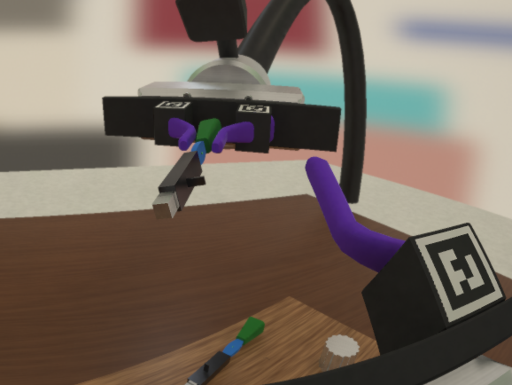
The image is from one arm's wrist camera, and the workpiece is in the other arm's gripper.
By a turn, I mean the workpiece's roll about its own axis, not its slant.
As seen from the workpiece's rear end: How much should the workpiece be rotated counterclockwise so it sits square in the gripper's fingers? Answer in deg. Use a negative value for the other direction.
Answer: 14
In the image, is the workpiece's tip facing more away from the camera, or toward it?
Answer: Toward
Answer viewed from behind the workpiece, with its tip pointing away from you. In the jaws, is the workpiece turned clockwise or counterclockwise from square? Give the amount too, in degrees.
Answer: Clockwise, 14°
